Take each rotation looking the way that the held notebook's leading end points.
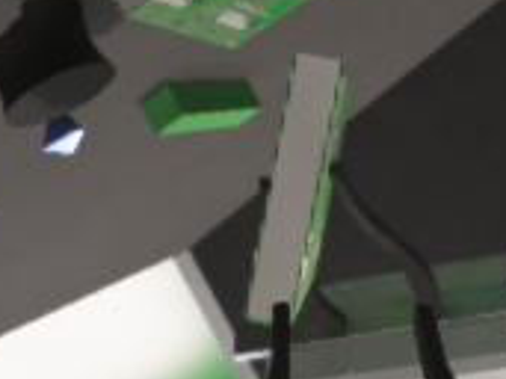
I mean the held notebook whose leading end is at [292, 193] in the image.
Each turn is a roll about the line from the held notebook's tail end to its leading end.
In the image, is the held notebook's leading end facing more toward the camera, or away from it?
toward
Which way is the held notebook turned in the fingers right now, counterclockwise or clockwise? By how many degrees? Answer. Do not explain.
24 deg counterclockwise
